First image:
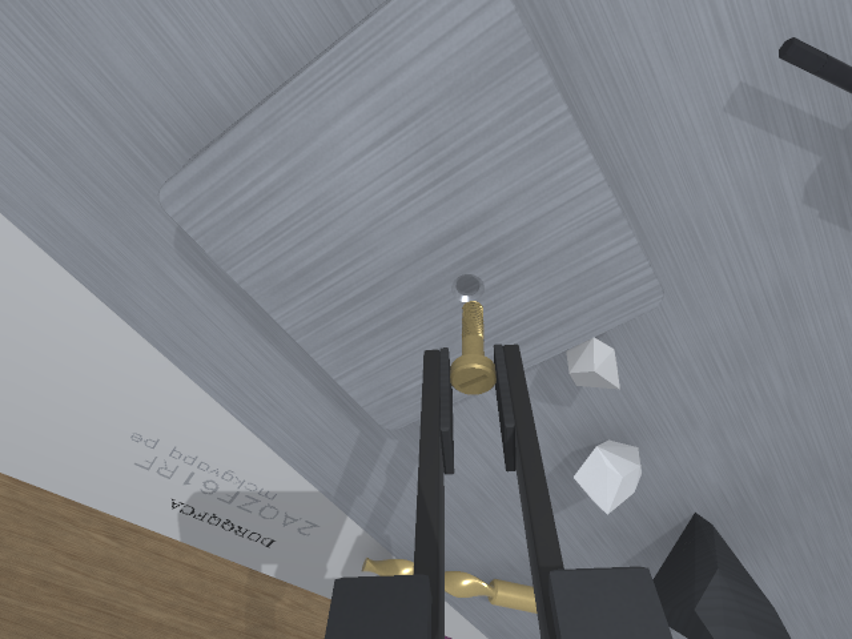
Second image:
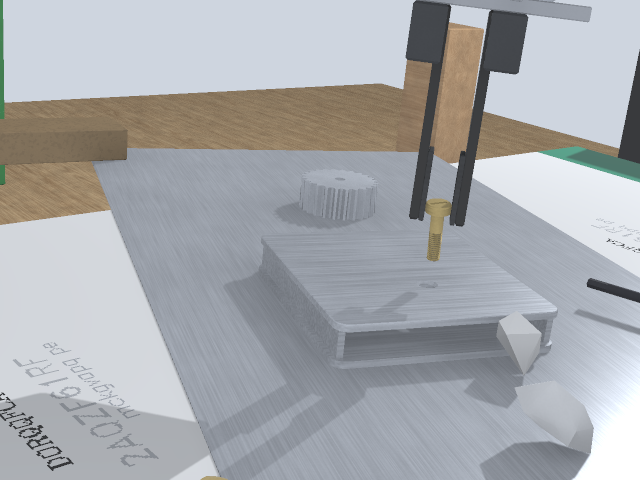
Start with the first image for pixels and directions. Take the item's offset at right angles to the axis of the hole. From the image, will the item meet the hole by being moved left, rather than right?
Yes
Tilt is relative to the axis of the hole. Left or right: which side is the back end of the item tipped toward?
Left
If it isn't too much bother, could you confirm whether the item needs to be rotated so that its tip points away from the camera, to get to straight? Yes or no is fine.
Yes
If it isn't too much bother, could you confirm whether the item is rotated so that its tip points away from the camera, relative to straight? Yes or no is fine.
No
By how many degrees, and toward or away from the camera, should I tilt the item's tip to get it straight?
7.6 degrees, away from the camera.
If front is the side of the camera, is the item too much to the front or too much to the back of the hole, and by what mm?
Too much to the front, 1 mm.
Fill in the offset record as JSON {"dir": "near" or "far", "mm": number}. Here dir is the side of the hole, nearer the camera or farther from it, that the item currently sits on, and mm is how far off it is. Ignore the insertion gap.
{"dir": "near", "mm": 1}
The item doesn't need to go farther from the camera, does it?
Yes, it does.
